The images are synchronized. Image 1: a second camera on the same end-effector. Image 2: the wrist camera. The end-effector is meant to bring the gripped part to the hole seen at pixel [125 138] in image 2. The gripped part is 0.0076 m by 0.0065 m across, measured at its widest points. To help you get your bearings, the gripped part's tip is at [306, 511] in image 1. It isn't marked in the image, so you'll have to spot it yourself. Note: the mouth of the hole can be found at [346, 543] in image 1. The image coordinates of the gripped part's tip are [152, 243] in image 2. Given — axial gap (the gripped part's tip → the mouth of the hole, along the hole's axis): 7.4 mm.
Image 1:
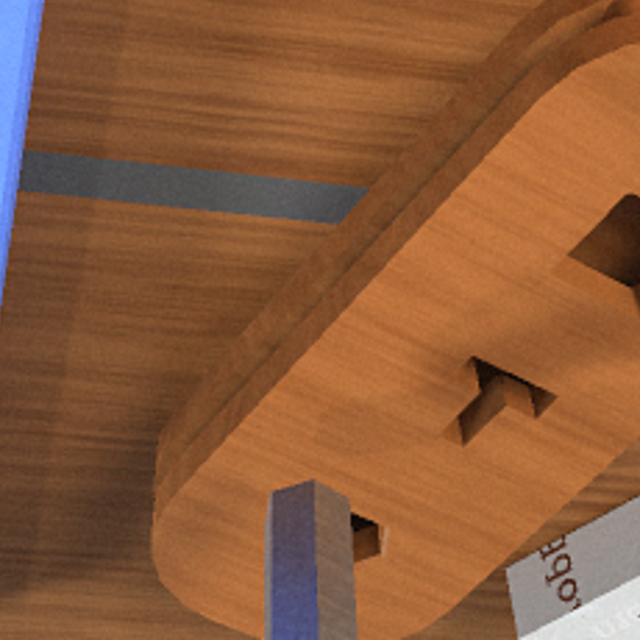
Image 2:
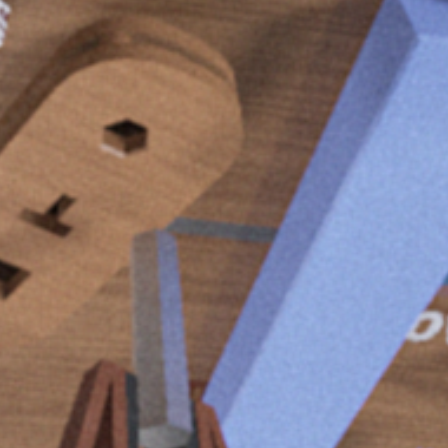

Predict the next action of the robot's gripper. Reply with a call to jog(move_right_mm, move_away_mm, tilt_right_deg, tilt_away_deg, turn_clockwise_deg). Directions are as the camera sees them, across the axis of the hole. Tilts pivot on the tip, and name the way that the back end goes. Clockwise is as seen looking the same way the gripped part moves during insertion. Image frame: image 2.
jog(-3.8, -14.6, -1, -2, -4)
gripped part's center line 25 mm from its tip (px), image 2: [162, 427]
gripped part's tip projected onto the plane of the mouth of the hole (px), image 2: [151, 202]
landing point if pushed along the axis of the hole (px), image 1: [302, 435]
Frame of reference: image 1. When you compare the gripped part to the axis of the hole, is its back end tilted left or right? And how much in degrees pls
left, 1 degree
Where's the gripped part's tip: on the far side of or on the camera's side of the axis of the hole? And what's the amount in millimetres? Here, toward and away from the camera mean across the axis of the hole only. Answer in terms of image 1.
camera's side, 14.8 mm
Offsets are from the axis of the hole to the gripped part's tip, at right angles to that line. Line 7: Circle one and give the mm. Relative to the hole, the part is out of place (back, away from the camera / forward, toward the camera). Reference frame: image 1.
Forward, toward the camera, 14.8 mm
